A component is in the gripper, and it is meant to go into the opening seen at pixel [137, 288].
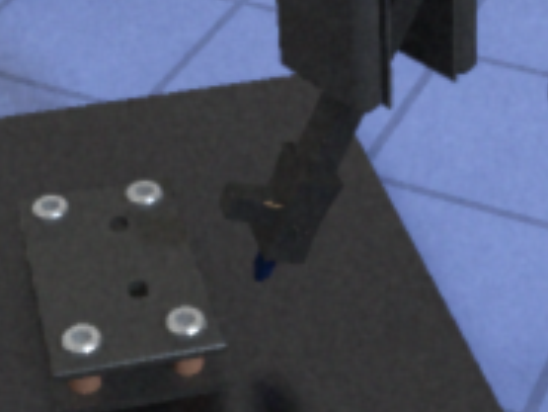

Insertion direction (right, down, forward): [0.02, 0.83, 0.55]
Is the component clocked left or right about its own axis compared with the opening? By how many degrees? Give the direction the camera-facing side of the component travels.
Unclear from this view: somewhere between 31 degrees left and 14 degrees right. I'd look again from closer, or from another side.
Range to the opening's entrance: 26.4 cm
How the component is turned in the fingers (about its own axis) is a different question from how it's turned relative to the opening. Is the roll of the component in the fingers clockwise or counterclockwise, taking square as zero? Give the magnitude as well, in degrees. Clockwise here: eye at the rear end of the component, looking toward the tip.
Unclear from this view: somewhere between 56 degrees clockwise and 11 degrees clockwise. I'd look again from closer, or from another side.
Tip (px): (257, 278)
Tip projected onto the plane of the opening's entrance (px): (257, 284)
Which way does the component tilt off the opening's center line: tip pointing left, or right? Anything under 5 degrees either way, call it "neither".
Left
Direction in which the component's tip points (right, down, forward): [-0.36, 0.80, 0.48]
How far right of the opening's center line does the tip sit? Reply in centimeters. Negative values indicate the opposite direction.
2.0
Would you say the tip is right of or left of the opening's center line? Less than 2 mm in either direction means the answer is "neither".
Right
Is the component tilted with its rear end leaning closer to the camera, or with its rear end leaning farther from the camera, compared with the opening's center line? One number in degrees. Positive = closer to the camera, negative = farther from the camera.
-2
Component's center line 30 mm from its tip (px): (327, 136)
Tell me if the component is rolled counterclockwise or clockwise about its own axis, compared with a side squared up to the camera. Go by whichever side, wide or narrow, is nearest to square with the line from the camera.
Counterclockwise
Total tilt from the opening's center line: 22 degrees
